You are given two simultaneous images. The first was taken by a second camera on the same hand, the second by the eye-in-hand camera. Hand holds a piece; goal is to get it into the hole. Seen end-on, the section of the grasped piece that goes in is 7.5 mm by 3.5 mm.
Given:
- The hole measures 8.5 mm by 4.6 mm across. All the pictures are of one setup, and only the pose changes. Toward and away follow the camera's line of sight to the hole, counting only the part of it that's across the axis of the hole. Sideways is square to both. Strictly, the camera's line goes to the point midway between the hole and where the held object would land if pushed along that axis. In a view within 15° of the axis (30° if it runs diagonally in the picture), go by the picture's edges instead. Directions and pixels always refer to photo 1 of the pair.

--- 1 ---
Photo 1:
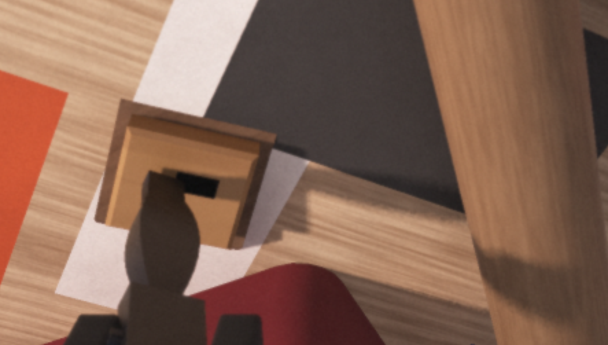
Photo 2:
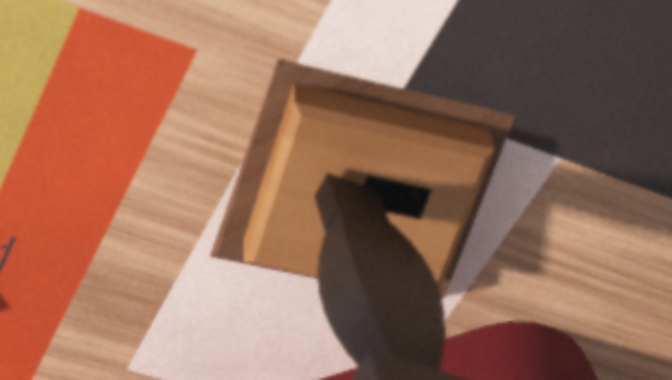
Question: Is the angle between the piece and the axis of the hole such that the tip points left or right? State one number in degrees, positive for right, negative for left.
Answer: -8

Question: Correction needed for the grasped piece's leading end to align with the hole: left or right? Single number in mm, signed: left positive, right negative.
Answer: -6.5
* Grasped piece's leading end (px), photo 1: (163, 181)

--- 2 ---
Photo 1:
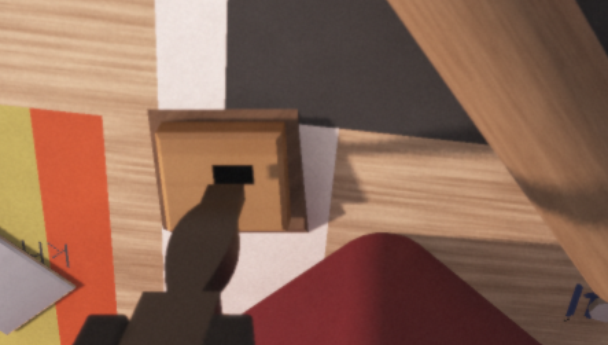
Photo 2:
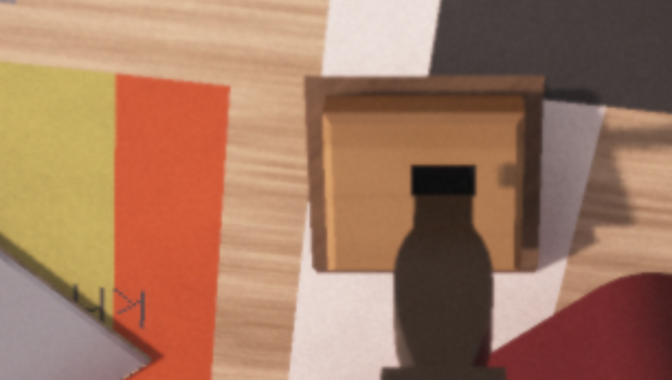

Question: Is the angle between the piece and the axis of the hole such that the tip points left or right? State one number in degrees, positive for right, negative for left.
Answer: 0

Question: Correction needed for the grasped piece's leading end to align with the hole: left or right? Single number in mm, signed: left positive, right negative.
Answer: 0.0
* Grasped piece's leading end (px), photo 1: (226, 191)

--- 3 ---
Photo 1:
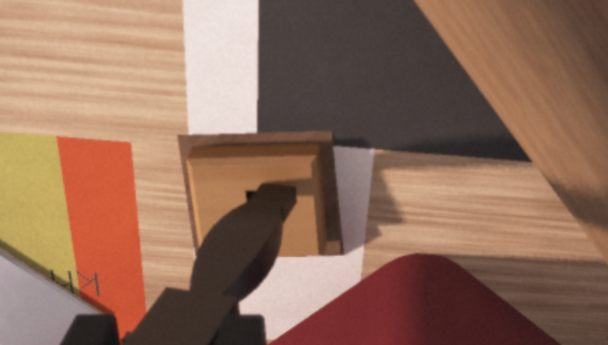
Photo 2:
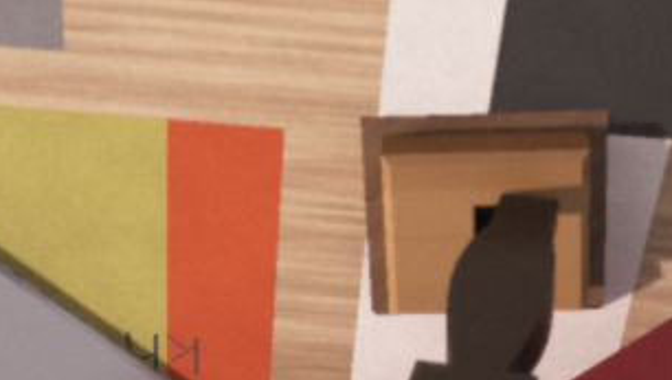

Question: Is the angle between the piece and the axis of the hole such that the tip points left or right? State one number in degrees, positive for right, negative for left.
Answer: 11

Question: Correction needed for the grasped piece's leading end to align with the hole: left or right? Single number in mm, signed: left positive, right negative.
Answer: 1.9
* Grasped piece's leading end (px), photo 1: (279, 191)
